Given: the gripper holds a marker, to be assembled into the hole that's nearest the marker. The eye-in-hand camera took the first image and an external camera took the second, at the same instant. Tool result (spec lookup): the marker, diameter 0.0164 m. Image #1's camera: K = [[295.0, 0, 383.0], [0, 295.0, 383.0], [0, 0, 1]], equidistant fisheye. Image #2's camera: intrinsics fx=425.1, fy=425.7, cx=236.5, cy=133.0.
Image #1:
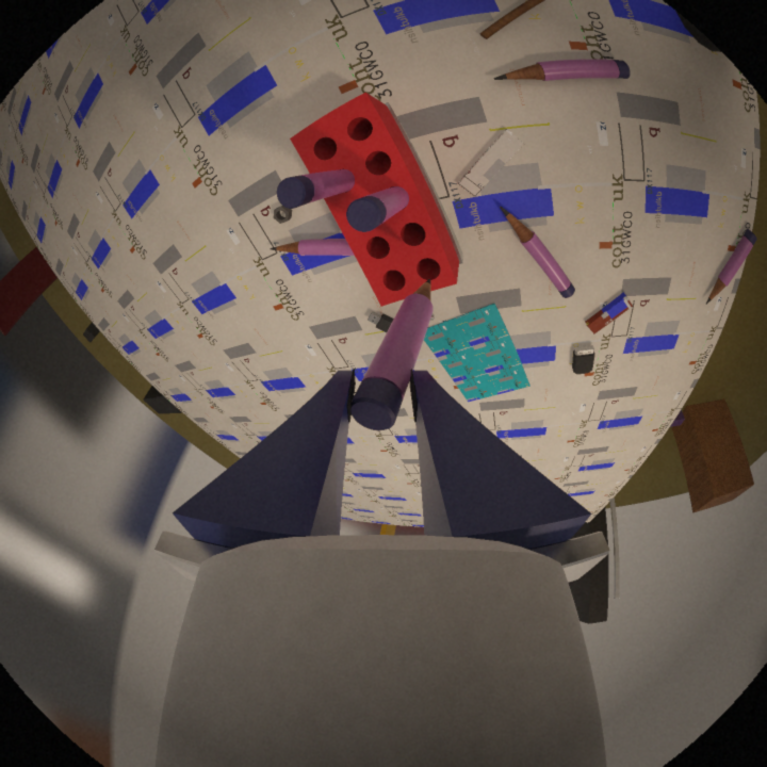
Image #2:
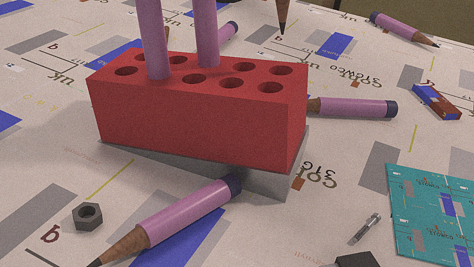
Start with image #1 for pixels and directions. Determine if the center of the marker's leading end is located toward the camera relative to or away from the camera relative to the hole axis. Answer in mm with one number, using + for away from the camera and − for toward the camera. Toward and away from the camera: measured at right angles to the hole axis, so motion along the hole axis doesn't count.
-2.7
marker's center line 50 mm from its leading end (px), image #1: [412, 320]
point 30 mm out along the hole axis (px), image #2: [281, 28]

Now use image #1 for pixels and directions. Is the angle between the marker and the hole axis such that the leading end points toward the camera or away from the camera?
toward

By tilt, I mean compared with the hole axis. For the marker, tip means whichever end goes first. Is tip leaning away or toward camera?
toward
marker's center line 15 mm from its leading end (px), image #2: [282, 12]
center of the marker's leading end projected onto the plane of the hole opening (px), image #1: [433, 267]
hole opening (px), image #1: [428, 269]
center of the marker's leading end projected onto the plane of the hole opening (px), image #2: [282, 67]
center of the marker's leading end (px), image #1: [429, 280]
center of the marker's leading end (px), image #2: [282, 34]
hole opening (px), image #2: [280, 70]
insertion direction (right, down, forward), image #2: [0.05, 0.84, 0.54]

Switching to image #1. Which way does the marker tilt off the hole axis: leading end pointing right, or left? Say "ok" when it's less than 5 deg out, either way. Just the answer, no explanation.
ok

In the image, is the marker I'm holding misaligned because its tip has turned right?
Yes
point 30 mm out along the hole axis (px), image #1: [422, 285]

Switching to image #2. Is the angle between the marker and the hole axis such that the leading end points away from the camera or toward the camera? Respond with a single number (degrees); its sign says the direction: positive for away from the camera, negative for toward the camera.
3

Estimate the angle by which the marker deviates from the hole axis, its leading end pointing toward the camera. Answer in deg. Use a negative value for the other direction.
-3
